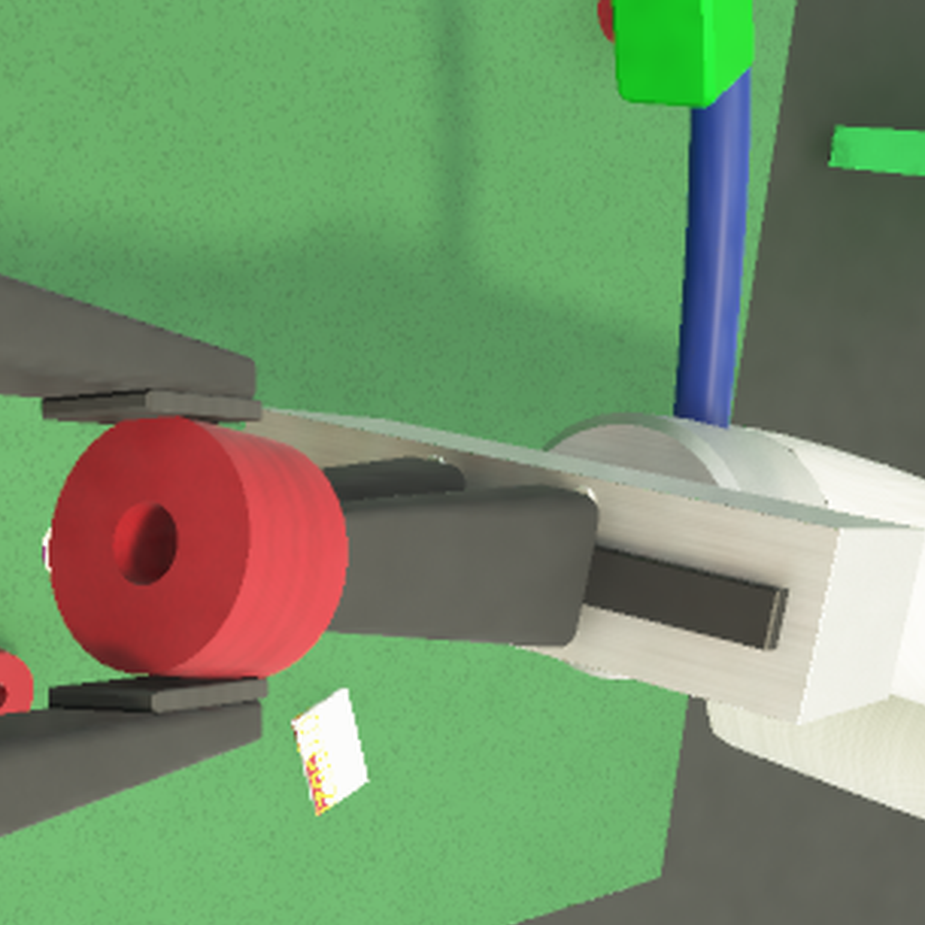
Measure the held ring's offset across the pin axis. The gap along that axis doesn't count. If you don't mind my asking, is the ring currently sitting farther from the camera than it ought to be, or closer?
closer

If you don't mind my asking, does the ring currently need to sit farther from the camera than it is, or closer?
farther

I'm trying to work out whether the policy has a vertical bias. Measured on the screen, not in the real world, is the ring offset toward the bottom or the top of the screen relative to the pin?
Bottom

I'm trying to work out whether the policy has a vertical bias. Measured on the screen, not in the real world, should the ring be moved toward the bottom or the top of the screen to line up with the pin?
Top

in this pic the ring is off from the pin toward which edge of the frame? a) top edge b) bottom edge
b

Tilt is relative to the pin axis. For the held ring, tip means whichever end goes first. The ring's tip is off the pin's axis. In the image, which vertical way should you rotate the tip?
Up

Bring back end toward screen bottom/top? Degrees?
Toward screen bottom, 6°

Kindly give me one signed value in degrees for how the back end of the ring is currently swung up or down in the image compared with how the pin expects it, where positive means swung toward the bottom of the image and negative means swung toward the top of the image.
-6°
